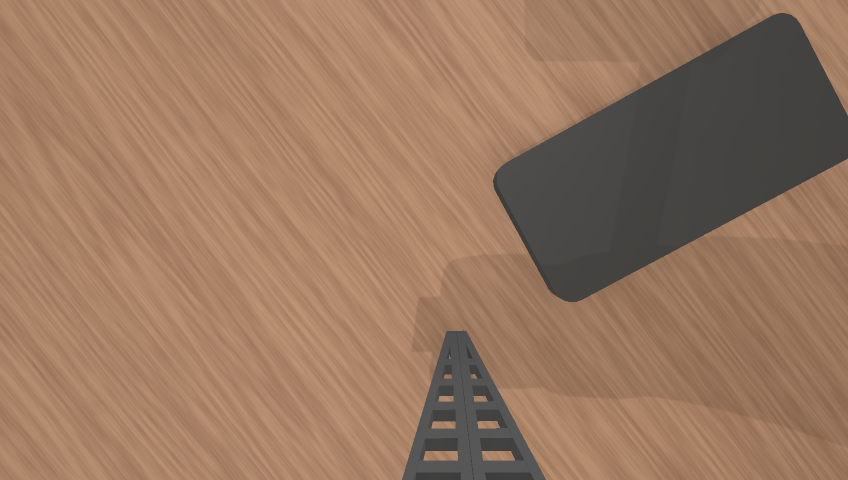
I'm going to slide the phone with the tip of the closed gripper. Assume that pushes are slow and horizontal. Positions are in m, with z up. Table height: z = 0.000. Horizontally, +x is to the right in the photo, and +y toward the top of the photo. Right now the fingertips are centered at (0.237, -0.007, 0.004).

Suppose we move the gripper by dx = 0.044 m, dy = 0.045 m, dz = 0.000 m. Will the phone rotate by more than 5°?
No.

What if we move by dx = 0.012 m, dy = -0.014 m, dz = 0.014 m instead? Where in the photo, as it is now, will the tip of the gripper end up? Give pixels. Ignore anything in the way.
(490, 383)

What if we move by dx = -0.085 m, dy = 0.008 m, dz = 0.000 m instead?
(262, 314)
